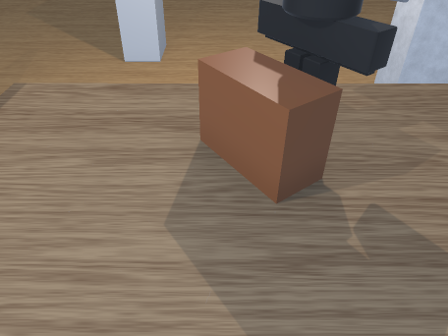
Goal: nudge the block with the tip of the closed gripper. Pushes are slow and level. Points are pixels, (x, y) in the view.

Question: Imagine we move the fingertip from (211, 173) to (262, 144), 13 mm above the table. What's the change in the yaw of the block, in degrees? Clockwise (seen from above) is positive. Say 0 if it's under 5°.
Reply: 0
